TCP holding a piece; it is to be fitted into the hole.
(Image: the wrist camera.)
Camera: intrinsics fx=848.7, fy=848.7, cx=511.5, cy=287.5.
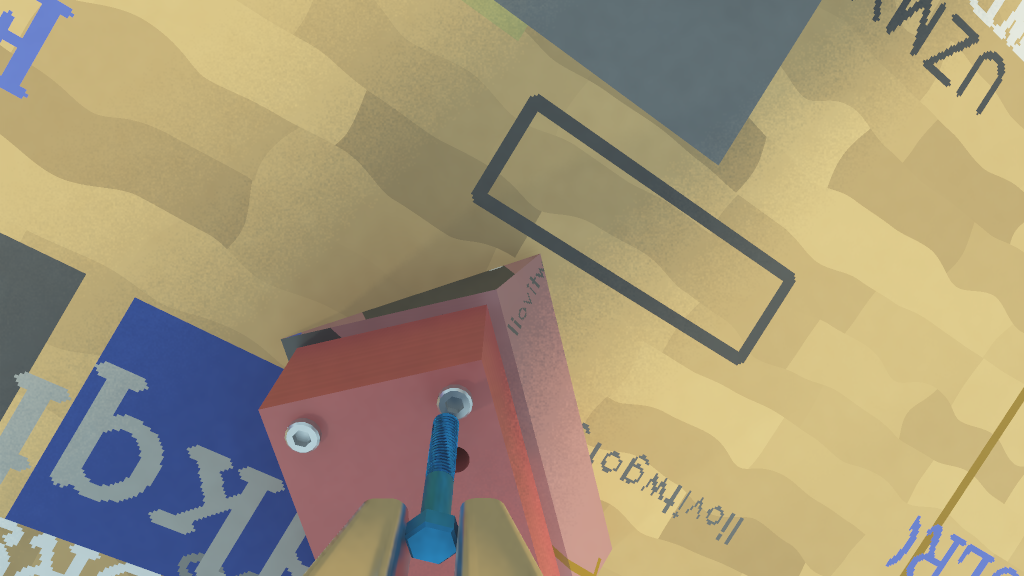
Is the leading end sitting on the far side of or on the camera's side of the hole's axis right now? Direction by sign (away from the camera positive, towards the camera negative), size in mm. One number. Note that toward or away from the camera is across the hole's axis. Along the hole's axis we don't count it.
-7.8
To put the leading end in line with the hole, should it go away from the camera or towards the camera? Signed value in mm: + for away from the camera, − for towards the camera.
7.8
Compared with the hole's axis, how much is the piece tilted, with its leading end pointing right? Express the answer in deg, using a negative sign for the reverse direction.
-2
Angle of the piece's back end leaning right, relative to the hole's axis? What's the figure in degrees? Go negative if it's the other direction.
2
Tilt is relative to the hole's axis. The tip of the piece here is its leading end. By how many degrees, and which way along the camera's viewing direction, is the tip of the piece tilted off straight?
9° toward the camera
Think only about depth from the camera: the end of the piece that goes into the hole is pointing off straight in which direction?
Toward the camera
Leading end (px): [446, 423]
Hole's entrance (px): [454, 459]
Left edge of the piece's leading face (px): [432, 421]
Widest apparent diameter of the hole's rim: 30 px
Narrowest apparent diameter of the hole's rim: 26 px
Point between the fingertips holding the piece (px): [435, 530]
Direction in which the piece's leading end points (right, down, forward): [0.00, -0.46, 0.89]
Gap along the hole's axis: 3.2 mm
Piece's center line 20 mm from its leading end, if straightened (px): [433, 498]
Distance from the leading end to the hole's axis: 8.1 mm
